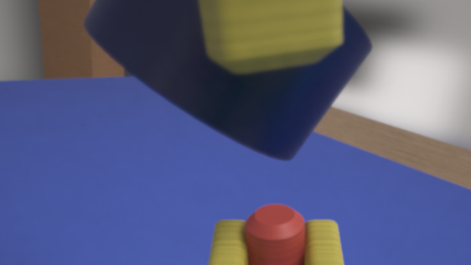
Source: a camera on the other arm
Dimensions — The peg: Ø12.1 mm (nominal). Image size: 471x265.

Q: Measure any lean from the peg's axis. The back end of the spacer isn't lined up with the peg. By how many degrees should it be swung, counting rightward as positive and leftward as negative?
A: -38°

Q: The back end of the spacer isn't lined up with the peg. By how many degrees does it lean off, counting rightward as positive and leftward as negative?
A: +38°

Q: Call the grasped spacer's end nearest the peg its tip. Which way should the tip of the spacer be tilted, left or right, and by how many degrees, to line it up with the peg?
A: Right, 38 degrees

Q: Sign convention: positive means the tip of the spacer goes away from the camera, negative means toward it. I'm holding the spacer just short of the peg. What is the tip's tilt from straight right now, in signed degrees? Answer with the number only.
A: -7

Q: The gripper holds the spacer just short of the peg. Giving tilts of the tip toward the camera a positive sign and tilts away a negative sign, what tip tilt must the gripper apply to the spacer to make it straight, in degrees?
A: -7°

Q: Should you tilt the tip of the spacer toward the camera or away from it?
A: away

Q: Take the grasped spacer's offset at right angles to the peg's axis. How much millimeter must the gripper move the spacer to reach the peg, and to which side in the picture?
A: 12.1 mm to the right

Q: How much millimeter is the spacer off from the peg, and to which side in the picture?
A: 12.1 mm to the left

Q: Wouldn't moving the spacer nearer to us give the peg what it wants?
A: No

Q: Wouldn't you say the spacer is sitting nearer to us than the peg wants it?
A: Yes

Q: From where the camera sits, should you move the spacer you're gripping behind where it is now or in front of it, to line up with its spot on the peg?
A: Behind
